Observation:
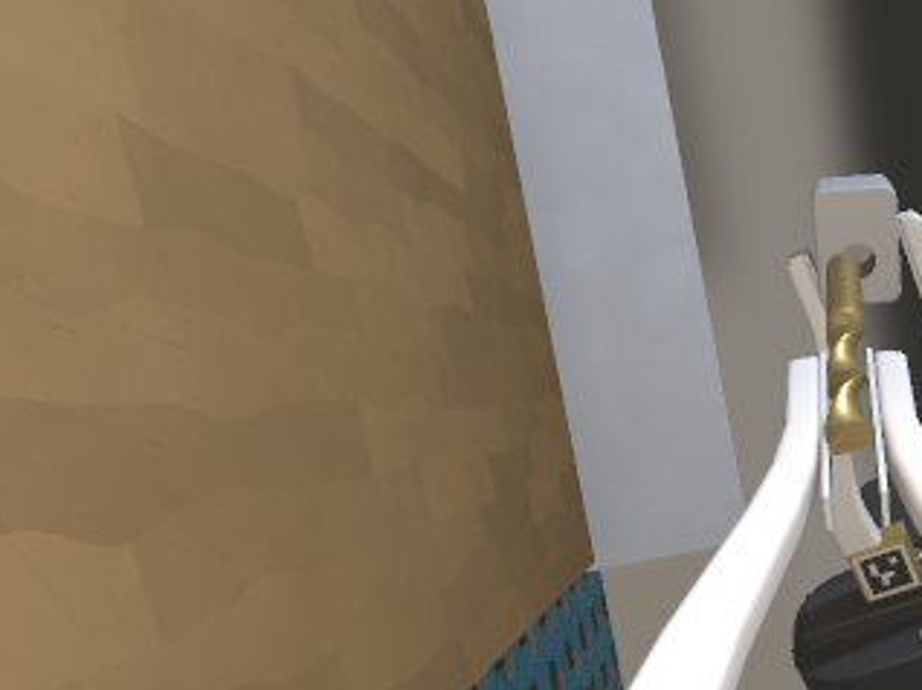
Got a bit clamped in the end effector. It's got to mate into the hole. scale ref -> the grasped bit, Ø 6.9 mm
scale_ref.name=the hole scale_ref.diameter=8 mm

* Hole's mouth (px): (857, 261)
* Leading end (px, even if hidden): (842, 268)
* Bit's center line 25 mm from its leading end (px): (845, 312)
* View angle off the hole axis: 11 degrees
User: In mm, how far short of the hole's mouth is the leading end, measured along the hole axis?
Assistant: Hard to tell when looking along the axis: roughly 5 to 25 mm. A side view would settle it.
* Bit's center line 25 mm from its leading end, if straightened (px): (844, 295)
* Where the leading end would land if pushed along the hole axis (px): (842, 259)
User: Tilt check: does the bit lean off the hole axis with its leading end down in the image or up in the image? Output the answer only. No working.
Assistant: Up
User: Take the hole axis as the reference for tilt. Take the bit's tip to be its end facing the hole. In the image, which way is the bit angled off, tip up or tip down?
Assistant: Tip up
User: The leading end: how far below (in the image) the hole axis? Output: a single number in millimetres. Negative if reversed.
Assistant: -0.4
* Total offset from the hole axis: 3.4 mm
